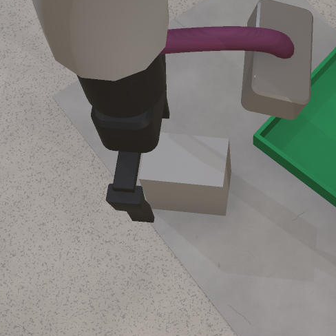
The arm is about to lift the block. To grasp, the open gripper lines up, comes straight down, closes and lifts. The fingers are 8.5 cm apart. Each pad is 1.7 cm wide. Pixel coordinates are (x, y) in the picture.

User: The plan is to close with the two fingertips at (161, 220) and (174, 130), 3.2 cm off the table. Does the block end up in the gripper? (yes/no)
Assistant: yes
